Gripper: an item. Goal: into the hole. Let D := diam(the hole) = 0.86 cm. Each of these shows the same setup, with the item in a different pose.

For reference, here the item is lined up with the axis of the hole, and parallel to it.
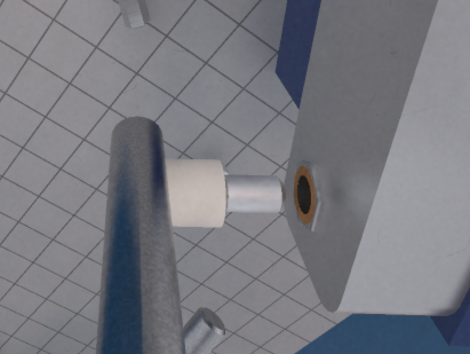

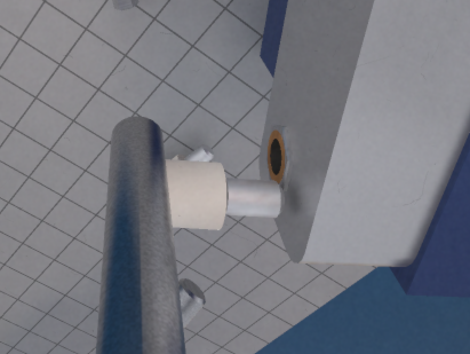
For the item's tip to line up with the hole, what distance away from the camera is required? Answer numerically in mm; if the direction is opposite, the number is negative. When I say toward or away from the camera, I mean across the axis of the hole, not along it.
2.7
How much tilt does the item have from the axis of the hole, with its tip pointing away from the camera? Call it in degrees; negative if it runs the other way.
2
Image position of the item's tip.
(279, 199)

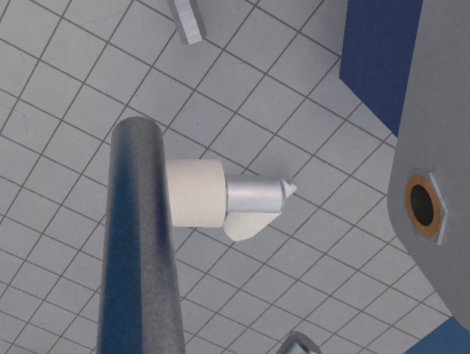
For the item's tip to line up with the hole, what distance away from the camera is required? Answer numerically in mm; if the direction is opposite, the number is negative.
-4.2
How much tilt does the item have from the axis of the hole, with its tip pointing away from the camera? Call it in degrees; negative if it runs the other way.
4
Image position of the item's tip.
(281, 194)

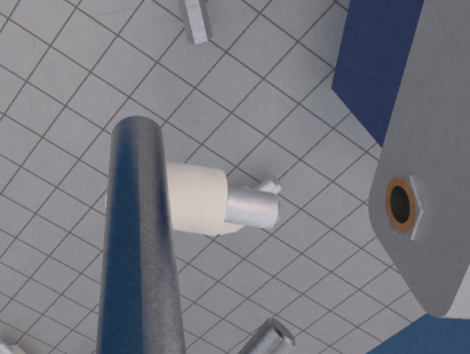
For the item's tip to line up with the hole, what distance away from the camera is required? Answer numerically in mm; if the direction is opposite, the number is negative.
3.0
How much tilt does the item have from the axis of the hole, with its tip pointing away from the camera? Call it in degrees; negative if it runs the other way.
8
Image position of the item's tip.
(275, 211)

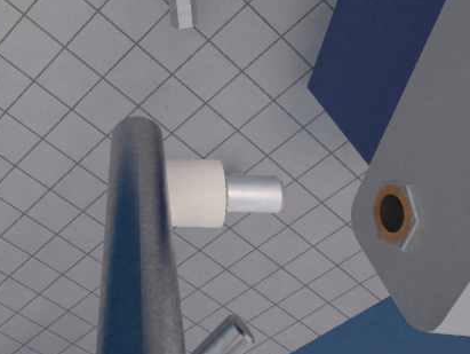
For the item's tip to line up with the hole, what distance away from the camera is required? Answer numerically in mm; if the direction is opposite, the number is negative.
0.0
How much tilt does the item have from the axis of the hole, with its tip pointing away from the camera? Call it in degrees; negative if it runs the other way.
-6
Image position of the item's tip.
(281, 194)

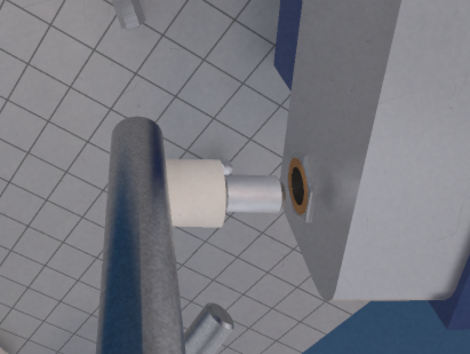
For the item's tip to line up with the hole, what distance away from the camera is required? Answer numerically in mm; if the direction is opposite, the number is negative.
0.6
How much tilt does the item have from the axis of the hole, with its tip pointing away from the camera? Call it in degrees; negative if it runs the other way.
2
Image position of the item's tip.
(281, 194)

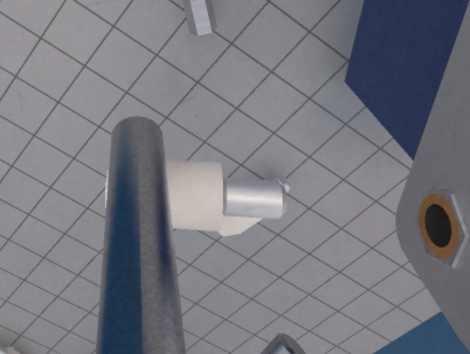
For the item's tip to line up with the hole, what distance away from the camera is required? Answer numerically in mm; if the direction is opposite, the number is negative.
-4.8
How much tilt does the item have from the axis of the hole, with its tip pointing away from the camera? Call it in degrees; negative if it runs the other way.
-3
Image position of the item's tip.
(283, 200)

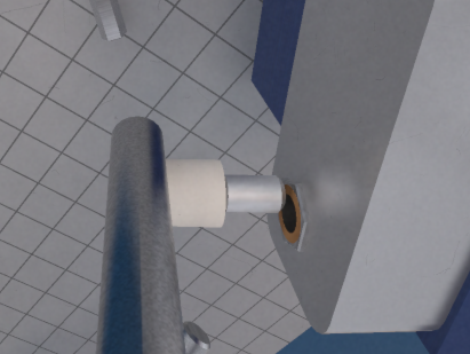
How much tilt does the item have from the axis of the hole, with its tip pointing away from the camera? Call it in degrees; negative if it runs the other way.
-3
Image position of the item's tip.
(281, 194)
